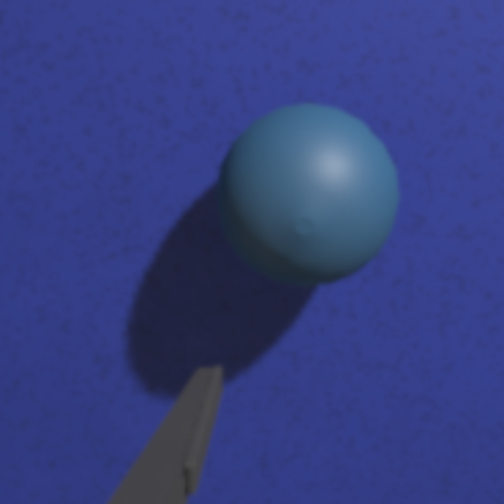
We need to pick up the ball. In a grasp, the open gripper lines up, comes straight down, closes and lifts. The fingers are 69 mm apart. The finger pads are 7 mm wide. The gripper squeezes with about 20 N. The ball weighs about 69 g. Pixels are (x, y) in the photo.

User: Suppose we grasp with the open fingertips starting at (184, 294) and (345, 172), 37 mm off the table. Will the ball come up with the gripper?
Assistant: No
